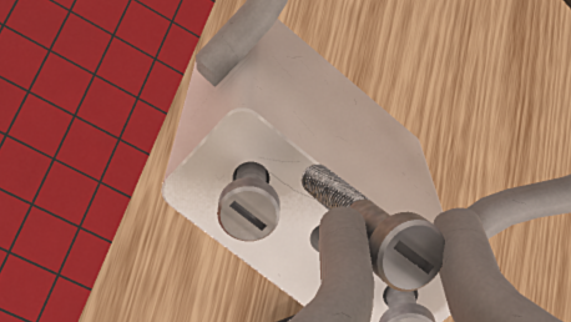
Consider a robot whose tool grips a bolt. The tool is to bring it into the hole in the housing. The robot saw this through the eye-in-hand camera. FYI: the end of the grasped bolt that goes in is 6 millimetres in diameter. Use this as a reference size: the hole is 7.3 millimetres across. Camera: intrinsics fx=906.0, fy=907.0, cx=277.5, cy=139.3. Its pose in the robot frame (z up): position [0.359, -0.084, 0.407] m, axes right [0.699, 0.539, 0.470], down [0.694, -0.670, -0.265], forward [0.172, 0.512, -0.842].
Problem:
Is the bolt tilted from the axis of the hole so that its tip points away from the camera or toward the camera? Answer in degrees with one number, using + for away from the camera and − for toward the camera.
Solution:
+7
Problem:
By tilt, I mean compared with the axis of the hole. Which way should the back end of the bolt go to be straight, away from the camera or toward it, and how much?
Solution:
Away from the camera, 7 degrees.
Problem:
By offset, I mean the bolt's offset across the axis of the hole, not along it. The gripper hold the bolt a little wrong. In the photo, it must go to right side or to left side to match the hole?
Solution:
Right side
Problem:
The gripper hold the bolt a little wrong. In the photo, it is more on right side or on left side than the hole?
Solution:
Left side
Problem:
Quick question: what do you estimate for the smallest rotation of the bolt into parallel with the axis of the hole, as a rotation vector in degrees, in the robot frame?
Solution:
[20, -3, -7]
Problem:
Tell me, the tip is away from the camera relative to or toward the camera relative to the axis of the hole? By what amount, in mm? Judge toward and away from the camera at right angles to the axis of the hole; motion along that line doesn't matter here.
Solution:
Toward, 16.8 mm
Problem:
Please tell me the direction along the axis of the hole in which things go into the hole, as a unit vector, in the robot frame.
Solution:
[-0.12, 0.74, -0.66]
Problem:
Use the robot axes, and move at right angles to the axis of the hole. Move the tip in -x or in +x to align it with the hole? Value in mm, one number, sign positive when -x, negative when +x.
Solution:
-13.8
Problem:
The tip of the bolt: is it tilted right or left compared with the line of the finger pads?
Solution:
Left
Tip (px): (315,178)
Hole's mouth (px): (328,238)
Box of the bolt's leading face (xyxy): [300, 163, 329, 192]
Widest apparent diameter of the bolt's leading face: 31 px
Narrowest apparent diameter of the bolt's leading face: 27 px
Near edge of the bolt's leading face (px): (313,163)
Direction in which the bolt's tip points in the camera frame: [-0.33, -0.25, 0.91]
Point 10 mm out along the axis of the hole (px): (330,265)
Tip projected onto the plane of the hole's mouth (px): (314,164)
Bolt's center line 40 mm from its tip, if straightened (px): (323,299)
